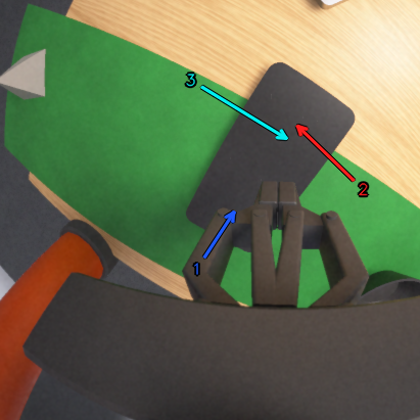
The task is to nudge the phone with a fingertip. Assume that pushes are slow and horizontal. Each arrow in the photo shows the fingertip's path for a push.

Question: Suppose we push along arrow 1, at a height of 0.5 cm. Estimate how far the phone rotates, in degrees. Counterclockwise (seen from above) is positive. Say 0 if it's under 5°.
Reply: 0
